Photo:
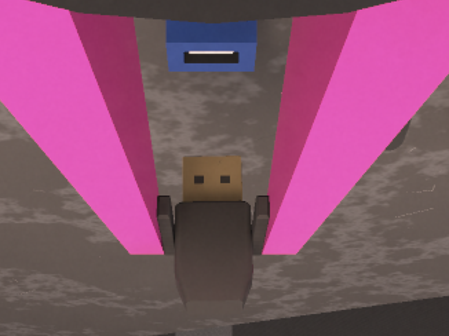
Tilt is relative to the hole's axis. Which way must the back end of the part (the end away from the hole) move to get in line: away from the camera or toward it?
Away from the camera
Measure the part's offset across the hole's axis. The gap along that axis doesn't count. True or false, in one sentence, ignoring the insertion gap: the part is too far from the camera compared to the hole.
False, it is not too far from the camera.
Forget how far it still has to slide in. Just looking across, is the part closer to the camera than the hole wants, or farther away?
closer
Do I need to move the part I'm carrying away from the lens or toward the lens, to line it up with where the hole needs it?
I need to move it away from the lens.
